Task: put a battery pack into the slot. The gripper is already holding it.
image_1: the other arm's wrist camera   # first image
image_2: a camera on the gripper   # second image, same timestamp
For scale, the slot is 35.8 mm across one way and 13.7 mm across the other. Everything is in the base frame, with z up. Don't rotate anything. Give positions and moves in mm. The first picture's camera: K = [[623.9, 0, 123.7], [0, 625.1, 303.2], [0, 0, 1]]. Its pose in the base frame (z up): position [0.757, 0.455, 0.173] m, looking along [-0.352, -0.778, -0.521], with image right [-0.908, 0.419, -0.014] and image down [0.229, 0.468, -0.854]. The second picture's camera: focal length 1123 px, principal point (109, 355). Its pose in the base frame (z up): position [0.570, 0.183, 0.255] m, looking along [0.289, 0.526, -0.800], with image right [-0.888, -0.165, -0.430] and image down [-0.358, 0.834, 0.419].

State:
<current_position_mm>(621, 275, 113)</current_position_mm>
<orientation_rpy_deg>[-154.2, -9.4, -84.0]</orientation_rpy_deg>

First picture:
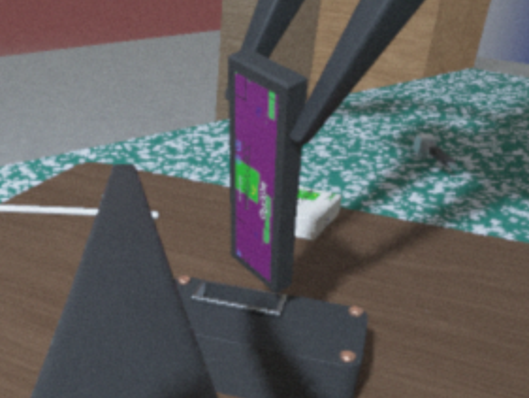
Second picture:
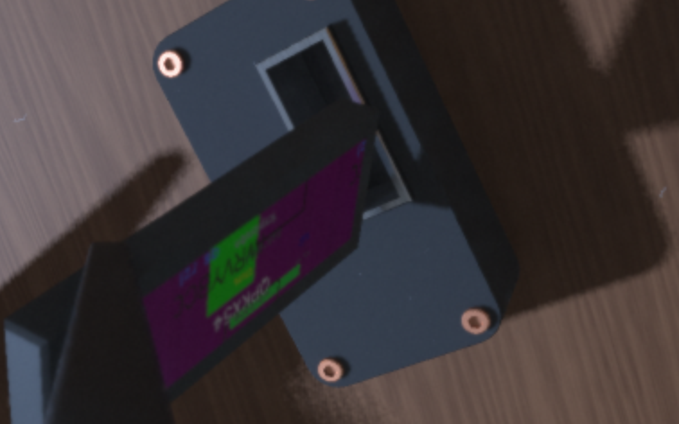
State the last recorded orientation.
[-154.2, -9.4, -84.0]
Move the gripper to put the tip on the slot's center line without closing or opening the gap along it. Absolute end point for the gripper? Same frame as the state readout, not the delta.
(629, 272, 113)
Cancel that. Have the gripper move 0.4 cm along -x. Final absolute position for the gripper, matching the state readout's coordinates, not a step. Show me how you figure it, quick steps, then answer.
Now at (621, 275, 113)
Move by (-4, 0, 0)
x: 621 - 4 = 617
y: 275 + 0 = 275
z: 113 + 0 = 113
Answer: (617, 275, 113)
